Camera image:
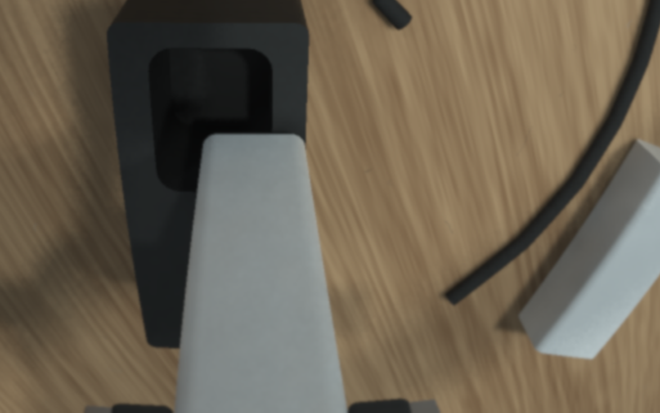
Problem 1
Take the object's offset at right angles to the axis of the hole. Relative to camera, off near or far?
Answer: Far
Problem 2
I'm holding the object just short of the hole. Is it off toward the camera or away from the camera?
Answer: It's off away from the camera.
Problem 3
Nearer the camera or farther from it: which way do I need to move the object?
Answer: Nearer the camera.
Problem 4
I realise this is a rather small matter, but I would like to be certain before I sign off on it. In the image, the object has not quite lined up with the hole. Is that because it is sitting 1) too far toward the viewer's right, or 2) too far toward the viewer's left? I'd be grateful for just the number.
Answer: 1
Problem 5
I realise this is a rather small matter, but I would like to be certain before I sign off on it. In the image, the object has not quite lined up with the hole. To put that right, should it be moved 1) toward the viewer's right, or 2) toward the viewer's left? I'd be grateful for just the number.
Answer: 2
